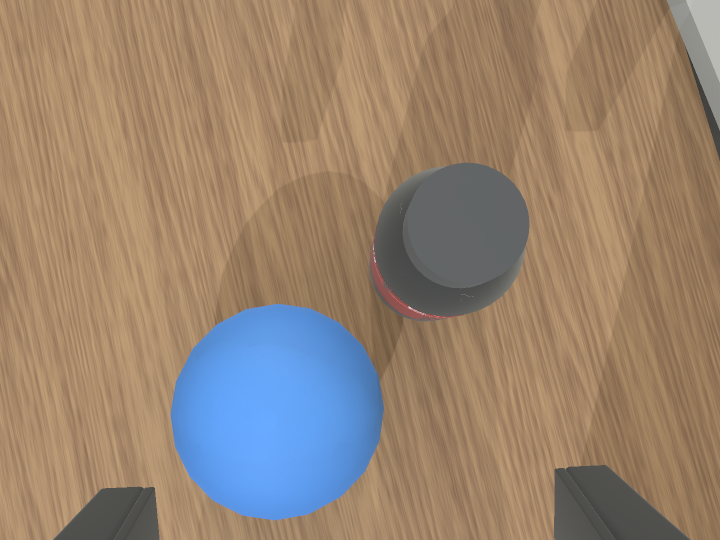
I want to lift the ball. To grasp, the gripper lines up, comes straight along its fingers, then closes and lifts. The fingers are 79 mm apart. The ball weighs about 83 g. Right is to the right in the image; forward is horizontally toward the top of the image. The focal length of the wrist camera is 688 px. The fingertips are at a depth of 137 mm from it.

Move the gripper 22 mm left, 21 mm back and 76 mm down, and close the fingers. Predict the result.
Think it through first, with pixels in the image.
Open fingertips: (151, 527) and (410, 514)
Their height above the table: 31 mm
Way in: clear.
The fingers overlap it by 12 mm from their tips.
They only catch its edge, so the first finger pushes it aside.
Answer: A finger catches its edge, and pushes it aside.
